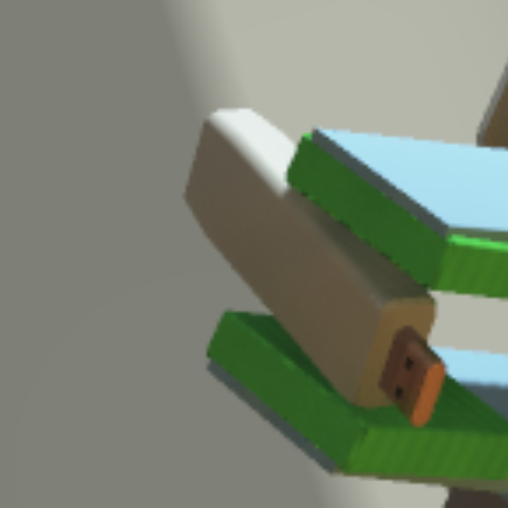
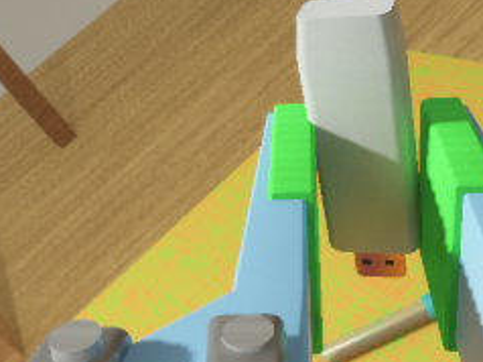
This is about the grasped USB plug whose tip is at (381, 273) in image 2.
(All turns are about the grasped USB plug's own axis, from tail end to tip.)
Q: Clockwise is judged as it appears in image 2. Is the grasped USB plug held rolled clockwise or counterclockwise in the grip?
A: clockwise
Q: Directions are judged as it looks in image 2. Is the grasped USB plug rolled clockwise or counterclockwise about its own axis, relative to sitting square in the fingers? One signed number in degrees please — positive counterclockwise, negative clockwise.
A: -15
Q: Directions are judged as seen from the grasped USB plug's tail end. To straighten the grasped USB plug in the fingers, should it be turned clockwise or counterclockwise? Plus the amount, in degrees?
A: counterclockwise, 15°
